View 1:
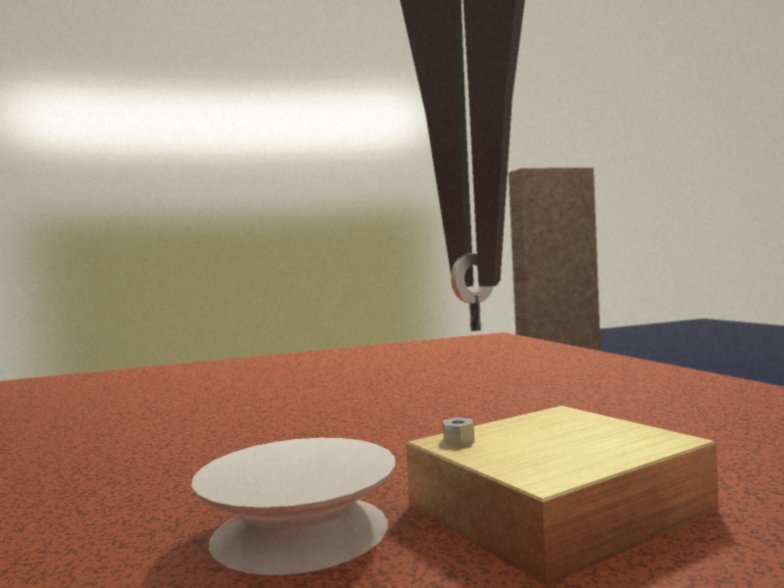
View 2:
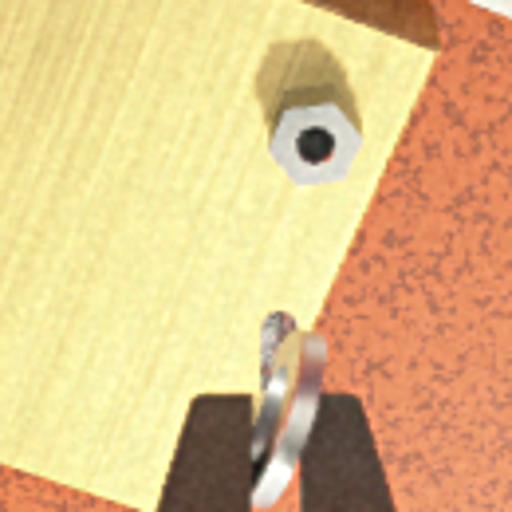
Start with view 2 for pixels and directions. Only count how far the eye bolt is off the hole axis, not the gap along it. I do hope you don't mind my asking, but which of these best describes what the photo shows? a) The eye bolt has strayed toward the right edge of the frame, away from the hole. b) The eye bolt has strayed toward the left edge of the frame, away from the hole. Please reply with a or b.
b
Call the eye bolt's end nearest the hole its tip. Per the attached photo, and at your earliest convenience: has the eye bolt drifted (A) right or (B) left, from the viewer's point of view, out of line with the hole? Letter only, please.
B
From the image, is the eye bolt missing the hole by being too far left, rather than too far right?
Yes
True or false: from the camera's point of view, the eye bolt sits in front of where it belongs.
False
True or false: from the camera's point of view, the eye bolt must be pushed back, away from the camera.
False
